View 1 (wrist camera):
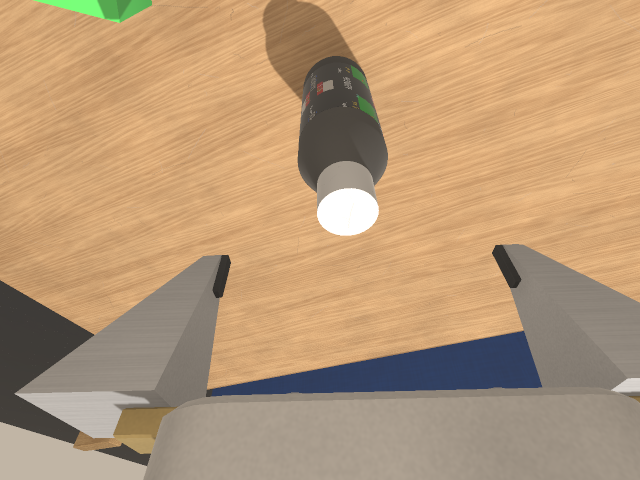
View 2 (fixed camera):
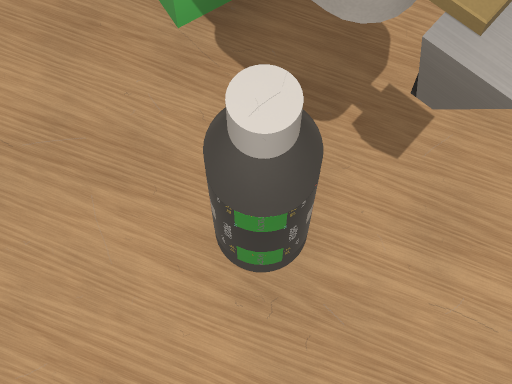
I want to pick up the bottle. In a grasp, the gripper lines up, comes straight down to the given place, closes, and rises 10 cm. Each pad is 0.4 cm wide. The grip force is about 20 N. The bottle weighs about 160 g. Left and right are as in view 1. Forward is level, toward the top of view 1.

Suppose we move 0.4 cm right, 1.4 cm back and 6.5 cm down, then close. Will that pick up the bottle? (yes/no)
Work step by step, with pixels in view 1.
Open fingertips: [267, 182] and [442, 174]
Their height above the table: 12.0 cm
Way in: clear.
The fingers overlap it by 2.5 cm from their tips.
Width at the pads: 2.9 cm
Once gripped, the pads press on it about 15° from head-on.
Weight: about 160 g
Center of mass: [339, 128], 0.2 cm horizontally from the middle of where it's gripped
The pads can hold that.
Answer: yes
